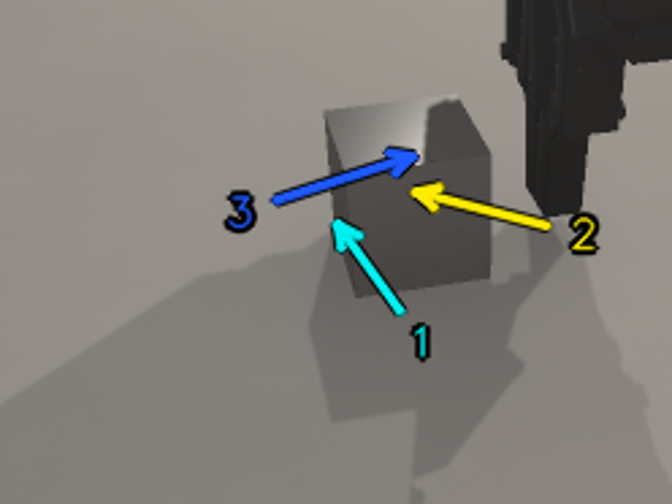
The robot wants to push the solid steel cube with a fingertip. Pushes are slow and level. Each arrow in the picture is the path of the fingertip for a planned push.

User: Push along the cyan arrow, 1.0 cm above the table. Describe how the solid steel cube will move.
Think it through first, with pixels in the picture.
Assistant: The push goes from (400, 311) to (337, 224).
In the picture, it goes mostly up.
The center of mass is at (407, 194). Projected to the push's height, it's at (408, 216).
The push's line passes left of the center of mass.
Pushing up, left of the center of mass, turns it clockwise.
Answer: It slides, and turns clockwise by about 60° (seen from above).
